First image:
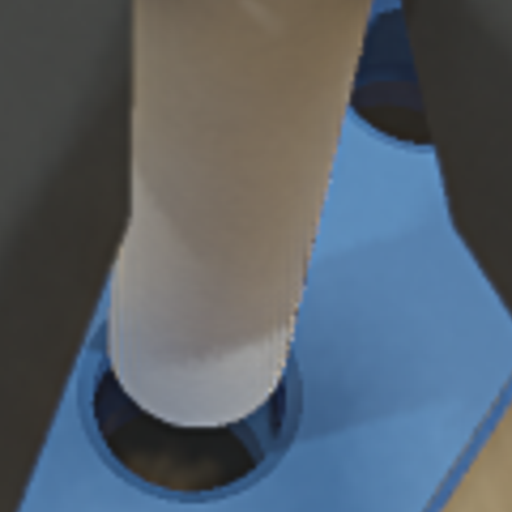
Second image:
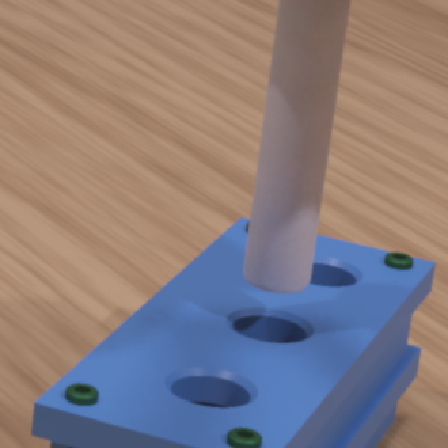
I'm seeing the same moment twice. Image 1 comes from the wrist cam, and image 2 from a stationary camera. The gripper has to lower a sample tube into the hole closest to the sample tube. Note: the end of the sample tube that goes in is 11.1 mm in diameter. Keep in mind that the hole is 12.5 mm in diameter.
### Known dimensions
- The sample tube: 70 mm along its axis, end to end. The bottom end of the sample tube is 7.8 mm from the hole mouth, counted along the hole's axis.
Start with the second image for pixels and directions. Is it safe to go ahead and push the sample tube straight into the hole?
Yes. It's lined up and straight, so guide it straight in.

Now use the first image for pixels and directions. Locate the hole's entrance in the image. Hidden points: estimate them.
[189, 392]

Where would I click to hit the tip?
[197, 345]

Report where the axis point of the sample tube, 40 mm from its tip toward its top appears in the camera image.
[238, 79]

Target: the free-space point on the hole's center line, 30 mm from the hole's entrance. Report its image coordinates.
[216, 220]

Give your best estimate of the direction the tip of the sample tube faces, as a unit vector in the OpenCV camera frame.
[-0.01, 0.46, 0.89]

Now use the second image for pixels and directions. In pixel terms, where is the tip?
[275, 281]

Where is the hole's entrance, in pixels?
[270, 325]

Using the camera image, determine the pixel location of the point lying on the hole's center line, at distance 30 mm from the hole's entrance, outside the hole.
[293, 156]

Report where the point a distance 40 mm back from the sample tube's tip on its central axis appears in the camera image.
[307, 51]

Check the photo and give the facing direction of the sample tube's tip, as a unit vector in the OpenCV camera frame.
[-0.06, 0.93, 0.36]

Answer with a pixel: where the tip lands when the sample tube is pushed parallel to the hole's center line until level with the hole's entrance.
[269, 324]

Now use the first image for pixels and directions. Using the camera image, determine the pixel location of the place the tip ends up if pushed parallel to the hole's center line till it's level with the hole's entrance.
[190, 385]
